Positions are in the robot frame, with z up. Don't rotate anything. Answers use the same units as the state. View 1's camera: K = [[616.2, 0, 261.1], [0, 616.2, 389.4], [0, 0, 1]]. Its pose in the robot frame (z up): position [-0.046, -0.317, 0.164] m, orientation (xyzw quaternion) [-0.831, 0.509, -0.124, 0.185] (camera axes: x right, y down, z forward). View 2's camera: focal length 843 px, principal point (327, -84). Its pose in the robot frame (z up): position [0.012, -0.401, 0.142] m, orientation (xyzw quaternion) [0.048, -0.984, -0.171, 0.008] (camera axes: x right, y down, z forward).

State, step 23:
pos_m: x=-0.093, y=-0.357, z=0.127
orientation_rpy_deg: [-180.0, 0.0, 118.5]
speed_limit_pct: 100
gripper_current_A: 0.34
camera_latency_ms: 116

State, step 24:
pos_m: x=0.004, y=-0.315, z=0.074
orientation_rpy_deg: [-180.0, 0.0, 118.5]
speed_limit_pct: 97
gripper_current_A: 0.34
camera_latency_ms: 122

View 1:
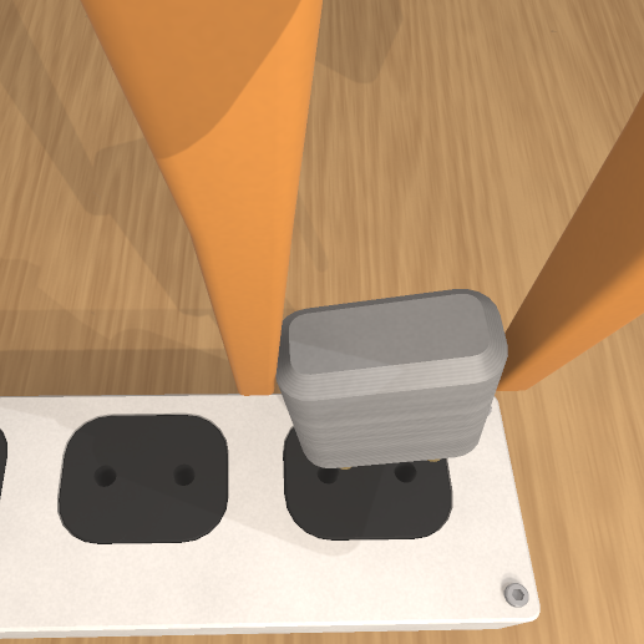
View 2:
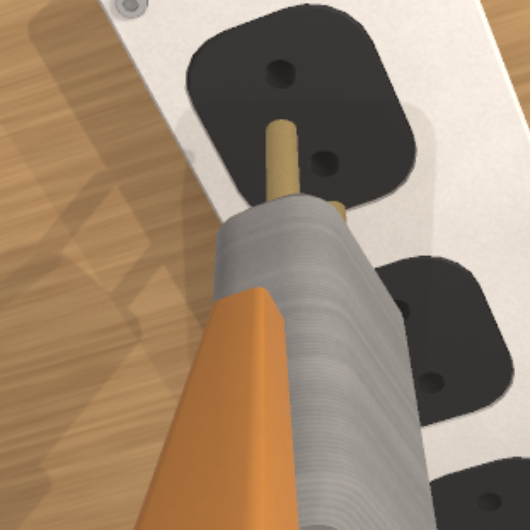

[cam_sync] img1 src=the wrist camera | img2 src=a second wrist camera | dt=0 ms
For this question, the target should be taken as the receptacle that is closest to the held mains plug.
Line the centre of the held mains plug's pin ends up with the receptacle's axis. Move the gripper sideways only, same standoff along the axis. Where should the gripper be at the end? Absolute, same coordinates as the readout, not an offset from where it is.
x=0.005, y=-0.313, z=0.074
